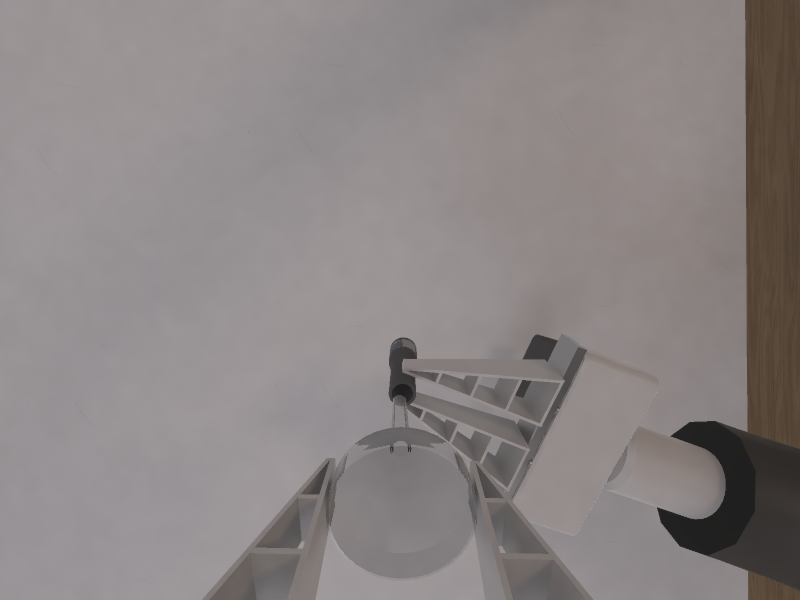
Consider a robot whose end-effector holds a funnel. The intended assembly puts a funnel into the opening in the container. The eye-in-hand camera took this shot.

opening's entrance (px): [402, 393]
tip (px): [399, 401]
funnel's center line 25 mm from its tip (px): [400, 424]
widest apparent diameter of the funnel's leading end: 13 px
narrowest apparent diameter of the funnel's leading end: 13 px
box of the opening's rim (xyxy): [391, 383, 413, 403]
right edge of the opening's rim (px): [413, 394]
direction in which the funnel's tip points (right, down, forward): [-0.01, -0.16, 0.99]
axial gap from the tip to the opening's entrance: 6.6 mm
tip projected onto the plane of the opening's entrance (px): [399, 395]
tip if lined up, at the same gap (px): [402, 399]
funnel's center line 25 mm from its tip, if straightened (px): [398, 428]
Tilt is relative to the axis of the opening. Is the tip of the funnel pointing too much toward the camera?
No
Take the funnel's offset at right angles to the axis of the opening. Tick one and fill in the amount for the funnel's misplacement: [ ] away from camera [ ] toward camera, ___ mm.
Away from camera, 0.9 mm
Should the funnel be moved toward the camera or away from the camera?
toward the camera
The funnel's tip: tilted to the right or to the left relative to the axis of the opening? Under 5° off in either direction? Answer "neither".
neither
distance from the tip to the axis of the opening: 1.6 mm
